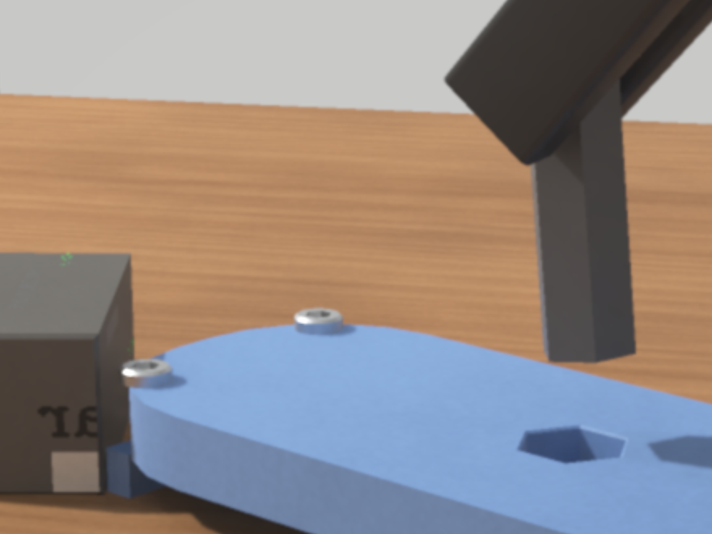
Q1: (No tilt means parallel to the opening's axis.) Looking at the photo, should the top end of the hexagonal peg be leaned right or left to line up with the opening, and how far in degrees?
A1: Right, 5°
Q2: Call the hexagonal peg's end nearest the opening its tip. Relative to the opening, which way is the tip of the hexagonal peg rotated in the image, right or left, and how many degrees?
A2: Right, 5 degrees
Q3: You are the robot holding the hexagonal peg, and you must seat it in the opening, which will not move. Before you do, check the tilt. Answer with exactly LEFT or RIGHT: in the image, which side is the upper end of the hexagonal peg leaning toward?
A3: LEFT
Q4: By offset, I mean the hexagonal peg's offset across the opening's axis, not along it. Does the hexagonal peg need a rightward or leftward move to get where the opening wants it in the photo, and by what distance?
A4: Leftward, 1 mm
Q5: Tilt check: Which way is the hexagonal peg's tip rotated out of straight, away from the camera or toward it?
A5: The tip is rotated 4° toward the camera.
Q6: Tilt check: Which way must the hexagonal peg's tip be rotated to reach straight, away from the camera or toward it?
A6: The tip must be rotated 4° away from the camera.
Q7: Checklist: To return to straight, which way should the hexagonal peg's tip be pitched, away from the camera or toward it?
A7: The tip should be pitched 4° away from the camera.
